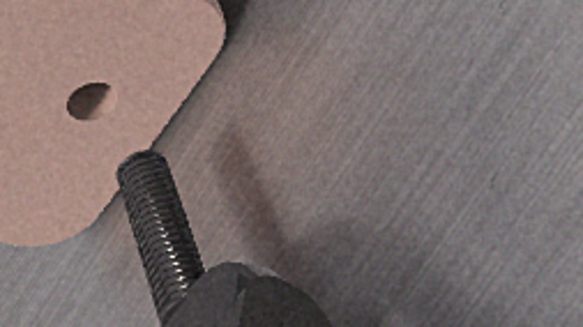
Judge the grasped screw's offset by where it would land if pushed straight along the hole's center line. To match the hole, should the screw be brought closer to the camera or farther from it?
Farther

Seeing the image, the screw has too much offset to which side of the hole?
The right

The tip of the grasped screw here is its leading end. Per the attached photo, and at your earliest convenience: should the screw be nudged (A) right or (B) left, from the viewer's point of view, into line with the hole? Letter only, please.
B
